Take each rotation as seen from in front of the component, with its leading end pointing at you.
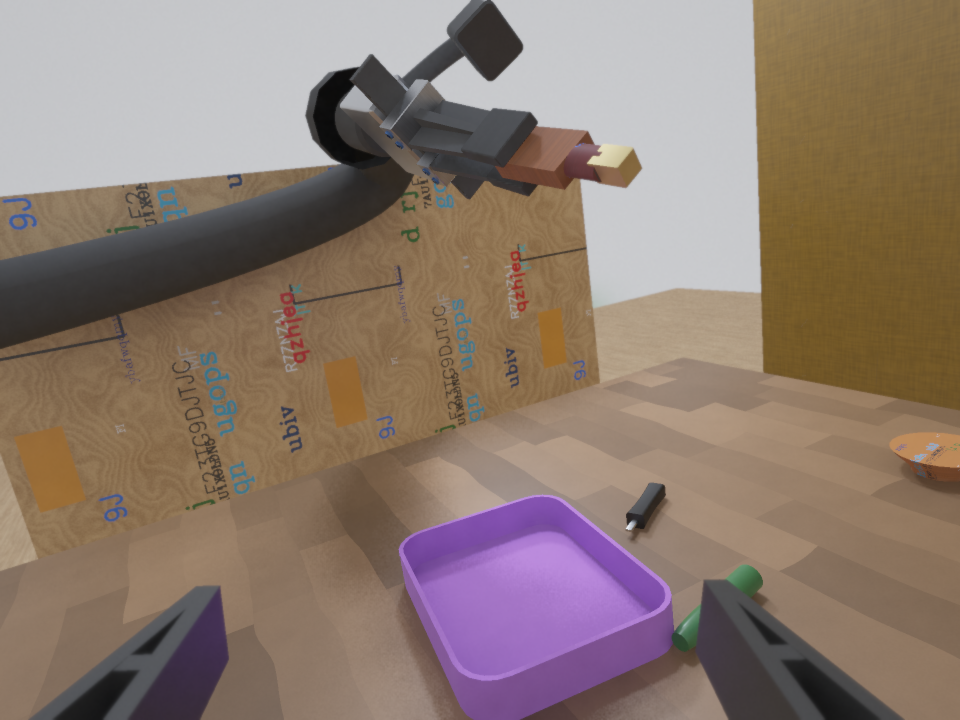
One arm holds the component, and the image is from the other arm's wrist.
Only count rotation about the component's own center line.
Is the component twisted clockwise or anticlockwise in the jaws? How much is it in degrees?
6° clockwise
